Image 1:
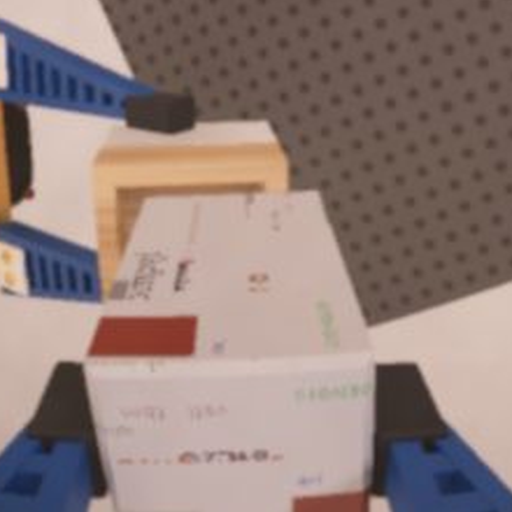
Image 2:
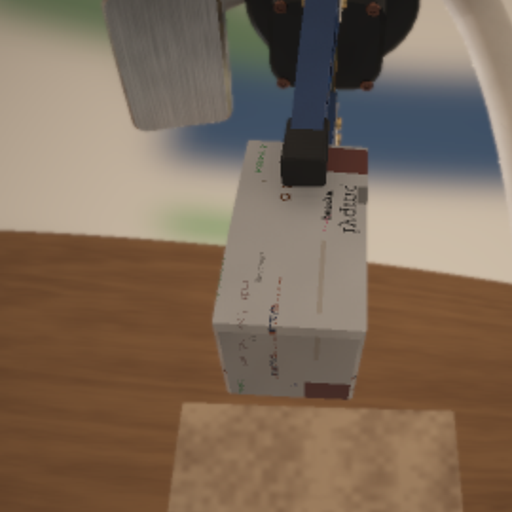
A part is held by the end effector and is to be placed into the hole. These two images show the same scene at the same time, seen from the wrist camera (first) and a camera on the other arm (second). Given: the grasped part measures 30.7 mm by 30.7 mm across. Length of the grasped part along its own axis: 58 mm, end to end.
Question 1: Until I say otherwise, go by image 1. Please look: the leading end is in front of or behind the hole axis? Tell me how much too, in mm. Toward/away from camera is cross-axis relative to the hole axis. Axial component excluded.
in front, 6.4 mm
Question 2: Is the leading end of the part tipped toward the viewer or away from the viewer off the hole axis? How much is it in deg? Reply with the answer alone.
0°
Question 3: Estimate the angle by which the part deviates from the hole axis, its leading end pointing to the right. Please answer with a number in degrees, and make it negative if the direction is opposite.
4
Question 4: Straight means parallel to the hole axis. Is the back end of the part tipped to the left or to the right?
left
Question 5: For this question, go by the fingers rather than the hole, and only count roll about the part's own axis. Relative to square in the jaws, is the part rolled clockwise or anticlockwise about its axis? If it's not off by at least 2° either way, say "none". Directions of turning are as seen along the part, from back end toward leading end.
anticlockwise
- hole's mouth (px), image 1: (193, 255)
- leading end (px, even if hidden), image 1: (236, 270)
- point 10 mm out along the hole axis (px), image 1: (193, 273)
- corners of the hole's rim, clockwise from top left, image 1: (115, 188), (264, 183), (266, 315), (127, 321)
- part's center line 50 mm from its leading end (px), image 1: (237, 434)
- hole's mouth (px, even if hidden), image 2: (316, 461)
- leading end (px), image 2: (288, 369)
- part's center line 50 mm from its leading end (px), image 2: (303, 203)
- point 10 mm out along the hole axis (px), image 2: (318, 413)
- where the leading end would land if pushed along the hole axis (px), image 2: (282, 475)
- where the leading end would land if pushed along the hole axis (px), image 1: (228, 225)
